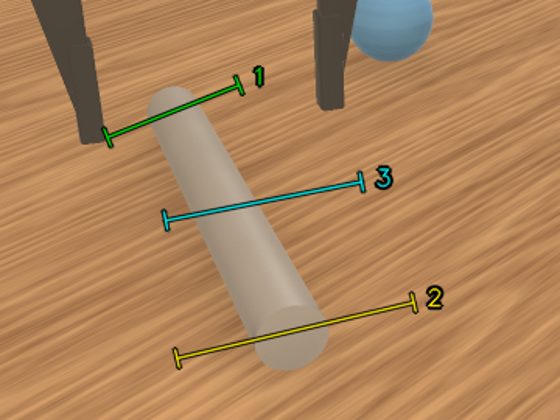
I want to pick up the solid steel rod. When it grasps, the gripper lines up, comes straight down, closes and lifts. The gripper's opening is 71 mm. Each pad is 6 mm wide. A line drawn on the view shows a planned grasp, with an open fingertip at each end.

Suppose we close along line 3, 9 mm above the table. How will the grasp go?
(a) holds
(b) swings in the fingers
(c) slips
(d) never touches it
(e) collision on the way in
a
